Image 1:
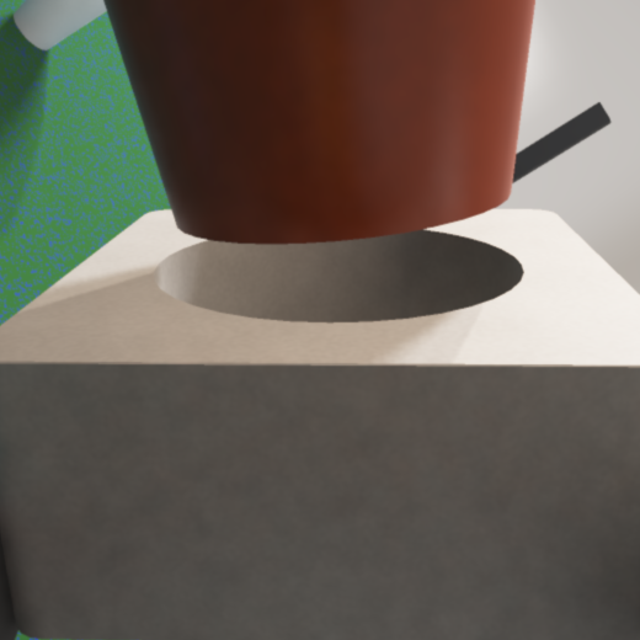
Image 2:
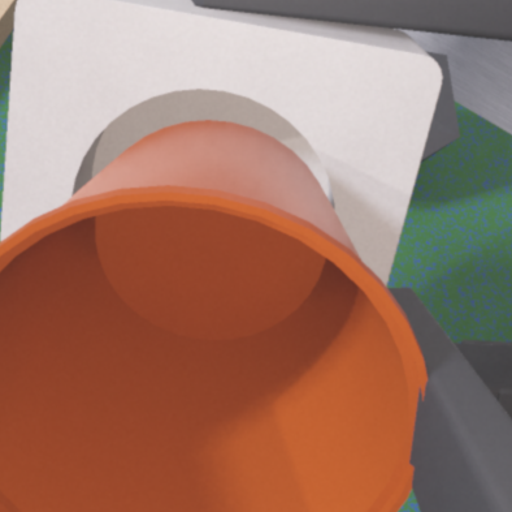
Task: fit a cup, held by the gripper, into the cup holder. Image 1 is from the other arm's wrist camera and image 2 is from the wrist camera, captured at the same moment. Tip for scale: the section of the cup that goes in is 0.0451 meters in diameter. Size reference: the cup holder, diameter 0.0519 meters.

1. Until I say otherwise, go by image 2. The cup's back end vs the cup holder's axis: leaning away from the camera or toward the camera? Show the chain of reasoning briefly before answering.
Leading end at [210, 238]
50 mm back along its center line: [182, 396]
If it were straight, that would be at [185, 369]
The difference has a component of 27.4 px away from the camera
At about 6.46 px/mm, that's 27.4 / 6.46 = 4.2 mm
Its back end leans asin(4.2 / 50) = 5° that way, so its leading end points toward the camera
So: Away
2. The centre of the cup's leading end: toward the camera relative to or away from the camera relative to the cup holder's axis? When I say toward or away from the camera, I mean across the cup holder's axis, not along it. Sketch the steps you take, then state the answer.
Image 2: leading end at [210, 238], cup holder at [201, 223]
Image 1: leading end at [342, 202], cup holder at [338, 263]
Let g be the gap along the axis, d the offset away from image 2's camera, and s the offset to the right in image 2
s ≈ 2.3 mm
In image 2 it looks 2.4 mm out along the axis: 0.34 g + 0.94 d - 0.02 s = 2.4
In image 1 it looks 8.3 mm out along the axis: 0.97 g + 0.02 d - 0.26 s = 8.3
Solving: g = 9.2 mm, d = -0.7 mm
So: Toward
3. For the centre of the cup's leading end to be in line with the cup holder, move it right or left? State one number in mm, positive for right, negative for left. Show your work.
Leading end at [210, 238], cup holder at [201, 223]
Gap along the axis ≈ 9.2 mm
Pushed straight in, it lands at [213, 221]
Its miss has a component of 11.9 px right
Scale that way ≈ 5.11 px/mm
Offset = 11.9 / 5.11 = 2.3 mm
So: -2.3
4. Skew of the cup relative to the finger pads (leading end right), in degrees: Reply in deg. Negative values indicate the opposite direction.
8
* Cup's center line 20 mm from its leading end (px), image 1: [327, 48]
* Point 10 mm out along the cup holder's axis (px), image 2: [197, 241]
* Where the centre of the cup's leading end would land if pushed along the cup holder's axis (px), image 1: [343, 267]
